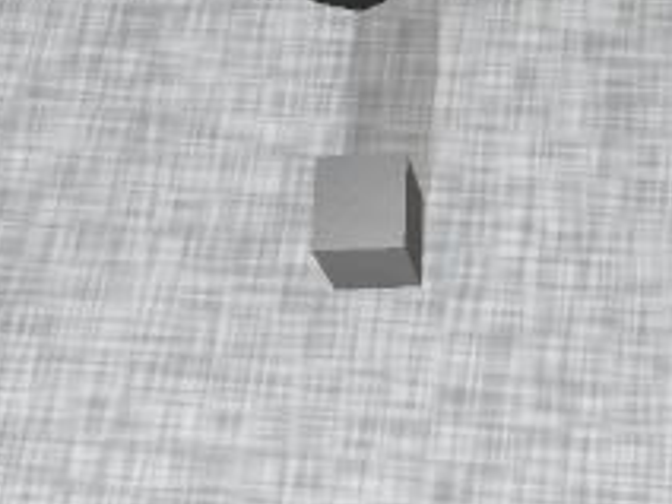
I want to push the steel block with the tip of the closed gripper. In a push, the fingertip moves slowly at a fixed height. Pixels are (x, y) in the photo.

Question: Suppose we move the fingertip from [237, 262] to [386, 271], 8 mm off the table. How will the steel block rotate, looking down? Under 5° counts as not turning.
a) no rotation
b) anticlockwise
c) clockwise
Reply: b
